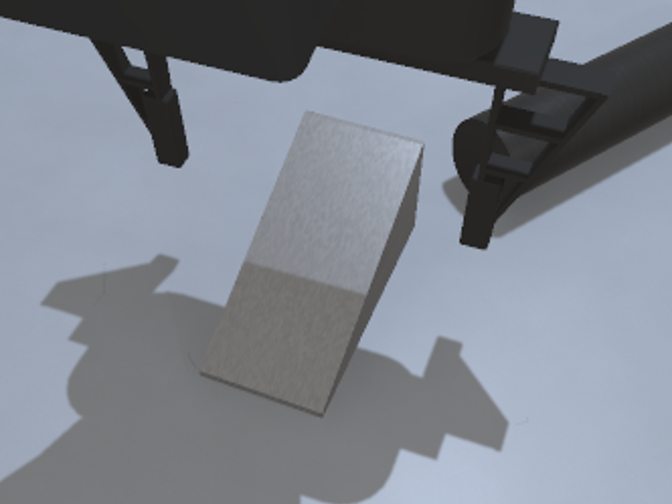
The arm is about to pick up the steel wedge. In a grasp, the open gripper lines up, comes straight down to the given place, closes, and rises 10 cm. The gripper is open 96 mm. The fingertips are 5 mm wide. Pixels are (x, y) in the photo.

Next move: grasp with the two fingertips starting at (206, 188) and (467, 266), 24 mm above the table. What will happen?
It's held firmly, and lifts cleanly.
